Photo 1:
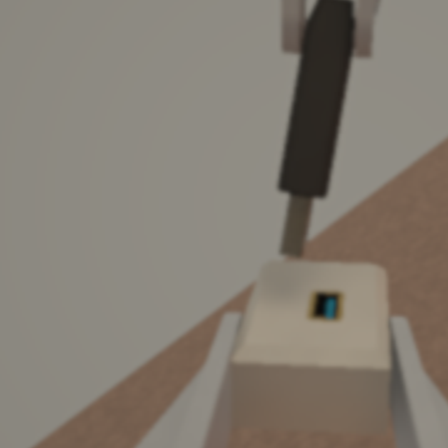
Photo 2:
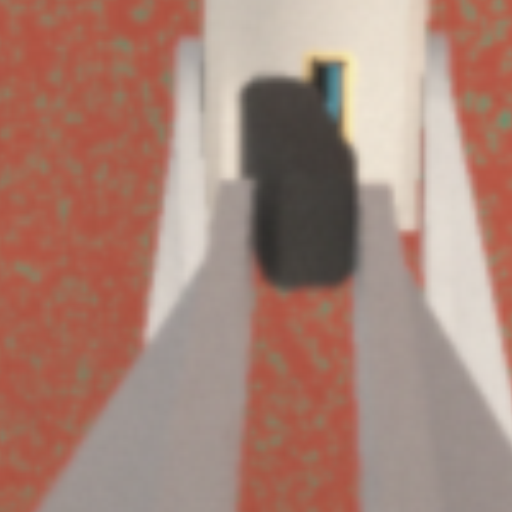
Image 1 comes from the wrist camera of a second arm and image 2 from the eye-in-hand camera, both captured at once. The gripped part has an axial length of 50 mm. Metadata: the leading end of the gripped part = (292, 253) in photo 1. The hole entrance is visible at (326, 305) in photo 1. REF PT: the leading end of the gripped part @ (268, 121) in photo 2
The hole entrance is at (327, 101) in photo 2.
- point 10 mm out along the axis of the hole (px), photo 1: (327, 258)
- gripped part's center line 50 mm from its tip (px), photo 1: (336, 2)
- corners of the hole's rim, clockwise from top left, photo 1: (315, 292), (339, 293), (337, 319), (311, 318)
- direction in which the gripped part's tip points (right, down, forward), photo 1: [-0.18, 0.98, 0.06]
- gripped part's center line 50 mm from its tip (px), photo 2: (315, 229)
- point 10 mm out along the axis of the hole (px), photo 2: (325, 135)
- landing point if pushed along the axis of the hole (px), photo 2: (273, 87)
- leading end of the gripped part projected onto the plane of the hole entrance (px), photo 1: (291, 300)
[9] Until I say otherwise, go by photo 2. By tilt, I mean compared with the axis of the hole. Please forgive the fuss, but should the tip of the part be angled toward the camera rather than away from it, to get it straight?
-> Yes
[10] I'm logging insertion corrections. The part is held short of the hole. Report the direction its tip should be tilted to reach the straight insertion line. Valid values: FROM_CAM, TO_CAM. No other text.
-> TO_CAM
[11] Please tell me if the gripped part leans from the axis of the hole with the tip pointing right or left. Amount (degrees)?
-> left, 7.1°
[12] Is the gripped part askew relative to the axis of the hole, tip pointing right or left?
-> left
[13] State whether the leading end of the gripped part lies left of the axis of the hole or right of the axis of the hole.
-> left
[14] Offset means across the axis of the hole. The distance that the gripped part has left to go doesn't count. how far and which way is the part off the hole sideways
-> 7 mm left
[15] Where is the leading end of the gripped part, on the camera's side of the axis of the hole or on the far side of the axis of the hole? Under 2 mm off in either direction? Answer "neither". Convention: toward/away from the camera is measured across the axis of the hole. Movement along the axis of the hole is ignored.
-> neither
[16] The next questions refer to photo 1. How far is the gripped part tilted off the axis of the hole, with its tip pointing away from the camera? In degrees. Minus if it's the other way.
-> -13.6
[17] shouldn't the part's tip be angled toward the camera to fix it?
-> no
